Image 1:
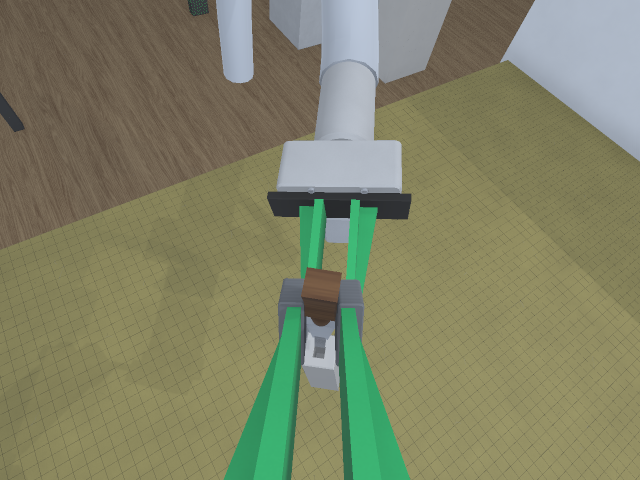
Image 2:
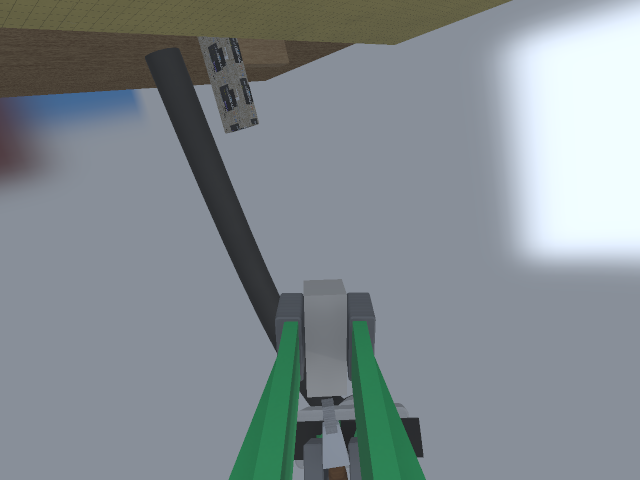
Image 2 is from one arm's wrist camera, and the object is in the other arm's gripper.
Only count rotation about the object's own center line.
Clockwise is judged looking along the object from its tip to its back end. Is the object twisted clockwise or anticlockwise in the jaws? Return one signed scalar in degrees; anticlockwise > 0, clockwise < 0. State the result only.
+9

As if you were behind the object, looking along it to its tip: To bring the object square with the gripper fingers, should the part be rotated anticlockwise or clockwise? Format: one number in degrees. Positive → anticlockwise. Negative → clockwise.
+9

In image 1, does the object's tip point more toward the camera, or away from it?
Away

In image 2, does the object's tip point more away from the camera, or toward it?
Toward
